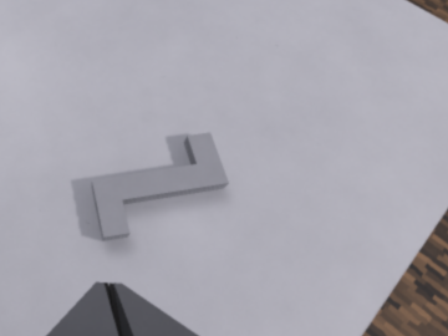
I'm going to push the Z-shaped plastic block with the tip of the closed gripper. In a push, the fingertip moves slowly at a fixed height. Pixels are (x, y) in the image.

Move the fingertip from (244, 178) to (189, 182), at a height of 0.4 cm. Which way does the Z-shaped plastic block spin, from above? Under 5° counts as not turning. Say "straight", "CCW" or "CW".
straight
